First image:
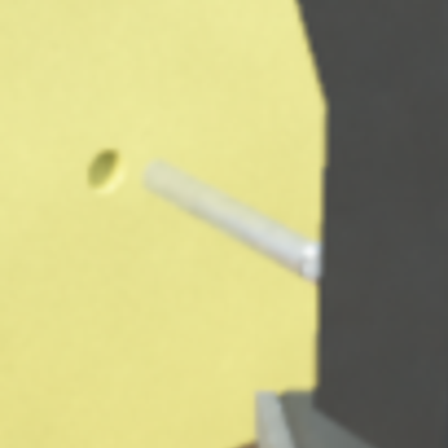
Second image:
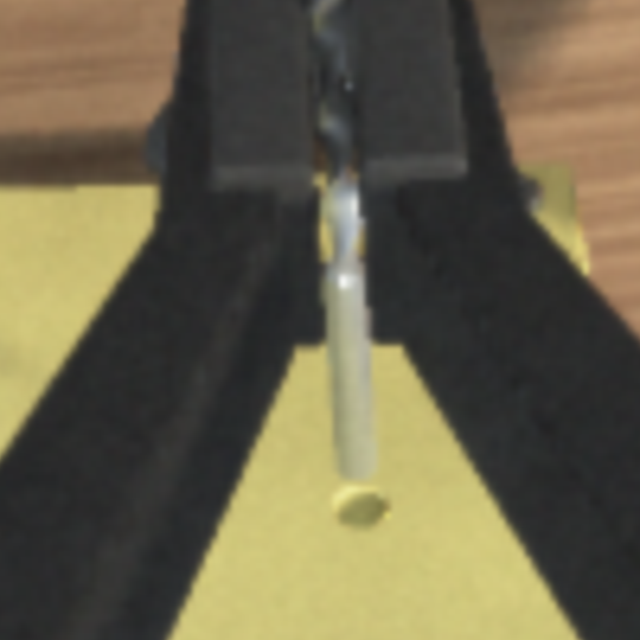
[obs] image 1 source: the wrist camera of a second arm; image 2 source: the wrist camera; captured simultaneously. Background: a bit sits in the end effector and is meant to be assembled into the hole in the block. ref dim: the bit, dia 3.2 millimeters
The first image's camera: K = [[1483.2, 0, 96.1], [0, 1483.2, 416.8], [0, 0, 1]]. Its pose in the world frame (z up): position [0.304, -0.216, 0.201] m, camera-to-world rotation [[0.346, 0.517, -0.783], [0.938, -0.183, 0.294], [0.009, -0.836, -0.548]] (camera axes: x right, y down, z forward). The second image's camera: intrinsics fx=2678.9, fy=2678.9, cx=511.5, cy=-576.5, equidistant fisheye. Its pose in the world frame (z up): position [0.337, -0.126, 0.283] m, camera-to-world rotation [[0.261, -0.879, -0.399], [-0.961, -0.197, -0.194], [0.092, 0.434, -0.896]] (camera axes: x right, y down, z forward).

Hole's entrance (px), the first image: (106, 171)
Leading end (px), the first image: (153, 174)
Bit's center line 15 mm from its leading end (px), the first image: (261, 234)
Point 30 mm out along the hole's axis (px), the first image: (322, 294)
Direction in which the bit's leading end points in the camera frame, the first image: [-0.59, -0.45, 0.68]
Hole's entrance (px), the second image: (360, 506)
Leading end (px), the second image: (356, 468)
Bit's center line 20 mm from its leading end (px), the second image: (344, 283)
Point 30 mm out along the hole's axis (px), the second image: (342, 232)
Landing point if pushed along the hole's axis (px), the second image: (360, 528)
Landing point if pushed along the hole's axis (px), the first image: (107, 149)
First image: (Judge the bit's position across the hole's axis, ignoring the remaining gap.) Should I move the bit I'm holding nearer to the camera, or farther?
I should move it farther.
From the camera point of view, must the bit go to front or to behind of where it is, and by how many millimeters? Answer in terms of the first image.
To behind, 1.2 mm
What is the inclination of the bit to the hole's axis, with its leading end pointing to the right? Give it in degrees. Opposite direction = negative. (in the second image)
0
